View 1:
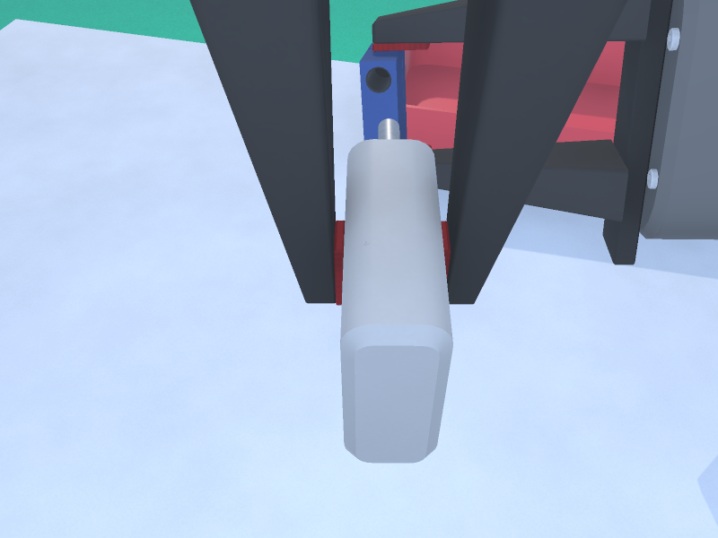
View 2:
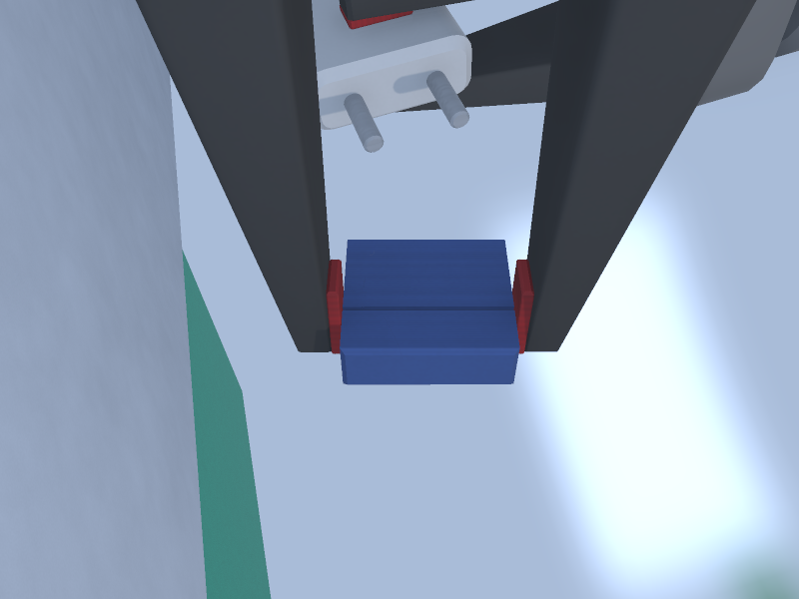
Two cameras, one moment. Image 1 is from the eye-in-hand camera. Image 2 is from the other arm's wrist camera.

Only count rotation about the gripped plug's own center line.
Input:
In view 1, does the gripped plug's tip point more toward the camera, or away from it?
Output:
away
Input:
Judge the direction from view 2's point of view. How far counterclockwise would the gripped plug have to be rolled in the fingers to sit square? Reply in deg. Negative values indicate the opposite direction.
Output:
0
